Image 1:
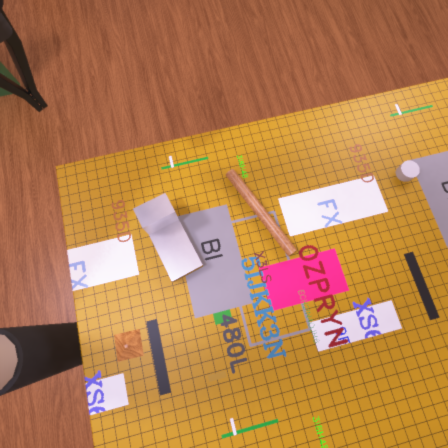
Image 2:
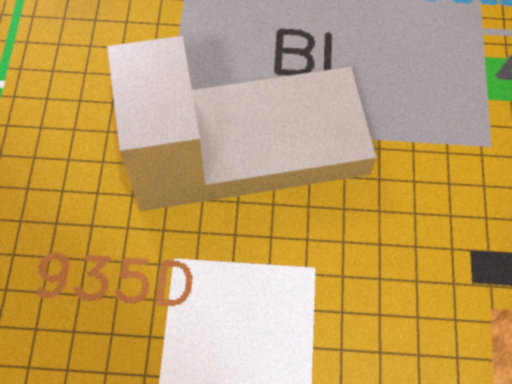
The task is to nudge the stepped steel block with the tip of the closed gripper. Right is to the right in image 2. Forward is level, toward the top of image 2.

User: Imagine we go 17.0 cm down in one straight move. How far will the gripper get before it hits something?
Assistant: All the way
